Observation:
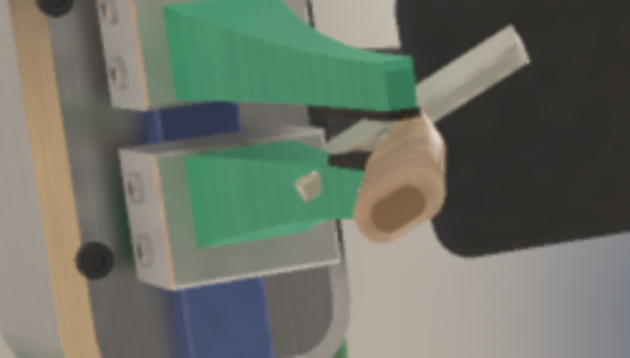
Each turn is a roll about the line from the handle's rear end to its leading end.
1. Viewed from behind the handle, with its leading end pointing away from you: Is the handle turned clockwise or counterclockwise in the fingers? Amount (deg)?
clockwise, 26°
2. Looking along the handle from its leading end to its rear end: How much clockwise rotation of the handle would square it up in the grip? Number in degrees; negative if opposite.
26
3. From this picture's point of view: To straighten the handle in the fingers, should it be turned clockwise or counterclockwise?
clockwise
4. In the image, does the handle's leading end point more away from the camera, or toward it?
toward
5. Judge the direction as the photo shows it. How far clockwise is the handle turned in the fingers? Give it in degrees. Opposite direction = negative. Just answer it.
-26
